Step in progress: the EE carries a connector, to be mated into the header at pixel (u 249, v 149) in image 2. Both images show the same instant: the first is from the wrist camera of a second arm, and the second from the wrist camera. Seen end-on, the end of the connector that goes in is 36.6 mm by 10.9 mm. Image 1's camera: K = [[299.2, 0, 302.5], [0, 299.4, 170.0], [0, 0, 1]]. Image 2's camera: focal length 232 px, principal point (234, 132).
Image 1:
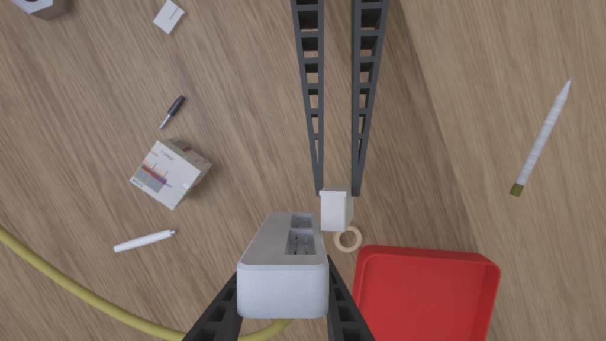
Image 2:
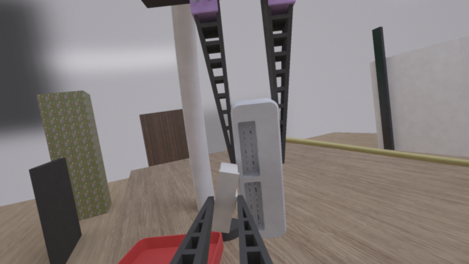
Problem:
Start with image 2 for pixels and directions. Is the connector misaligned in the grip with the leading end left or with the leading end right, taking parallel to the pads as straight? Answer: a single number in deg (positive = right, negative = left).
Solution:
0

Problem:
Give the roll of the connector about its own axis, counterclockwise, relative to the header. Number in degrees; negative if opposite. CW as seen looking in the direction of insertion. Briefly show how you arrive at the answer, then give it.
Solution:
Across its leading end, its midline runs from (216, 188) to (233, 190)
Matched to the header, that would run from (216, 190) to (233, 188)
So it's rolled about 15° clockwise
Answer: -15

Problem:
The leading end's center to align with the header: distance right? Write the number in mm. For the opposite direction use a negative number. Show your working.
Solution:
Leading end at (225, 189), header at (249, 149)
Gap along the axis ≈ 1.8 mm
Pushed straight in, it lands at (225, 188)
Its miss has a component of 26.4 px left
Scale that way ≈ 1.54 px/mm
Offset = 26.4 / 1.54 = 17.1 mm
Answer: 17.1

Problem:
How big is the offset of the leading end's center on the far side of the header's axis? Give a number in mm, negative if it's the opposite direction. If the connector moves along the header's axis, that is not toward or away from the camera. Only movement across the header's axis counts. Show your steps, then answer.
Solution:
Image 2: leading end at (225, 189), header at (249, 149)
Image 1: leading end at (338, 223), header at (300, 240)
Let g be the gap along the axis, d the offset away from image 2's camera, and s the offset to the right in image 2
s ≈ -17.1 mm
In image 2 it looks 21.1 mm out along the axis: 0.3 g + 0.94 d + 0.18 s = 21.1
In image 1 it looks 8.1 mm out along the axis: 0.97 g + 0.26 d + 0.01 s = 8.1
Solving: g = 1.8 mm, d = 25.2 mm
Answer: 25.2

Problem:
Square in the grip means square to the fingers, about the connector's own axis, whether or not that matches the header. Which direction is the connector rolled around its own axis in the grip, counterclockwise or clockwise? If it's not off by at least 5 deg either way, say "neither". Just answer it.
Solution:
clockwise

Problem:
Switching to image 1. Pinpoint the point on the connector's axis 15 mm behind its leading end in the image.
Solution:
(338, 192)

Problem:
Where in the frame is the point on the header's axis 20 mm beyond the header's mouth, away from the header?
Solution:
(300, 190)

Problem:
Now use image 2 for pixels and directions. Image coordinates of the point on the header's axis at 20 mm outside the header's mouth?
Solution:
(251, 160)

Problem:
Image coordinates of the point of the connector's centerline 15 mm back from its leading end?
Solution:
(224, 201)

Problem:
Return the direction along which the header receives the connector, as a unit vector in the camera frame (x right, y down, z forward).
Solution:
[-0.01, -0.22, 0.98]

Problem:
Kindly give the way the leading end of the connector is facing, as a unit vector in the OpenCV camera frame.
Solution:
[-0.01, -0.22, 0.98]

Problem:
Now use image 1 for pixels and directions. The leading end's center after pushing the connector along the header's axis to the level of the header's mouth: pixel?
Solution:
(338, 226)

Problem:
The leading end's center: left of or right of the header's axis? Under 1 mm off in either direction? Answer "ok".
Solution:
right

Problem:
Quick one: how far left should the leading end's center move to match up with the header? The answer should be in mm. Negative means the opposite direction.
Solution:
16.7

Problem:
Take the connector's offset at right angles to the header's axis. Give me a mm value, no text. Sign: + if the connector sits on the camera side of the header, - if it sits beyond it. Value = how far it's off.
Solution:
-25.5

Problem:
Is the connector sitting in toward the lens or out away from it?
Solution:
out
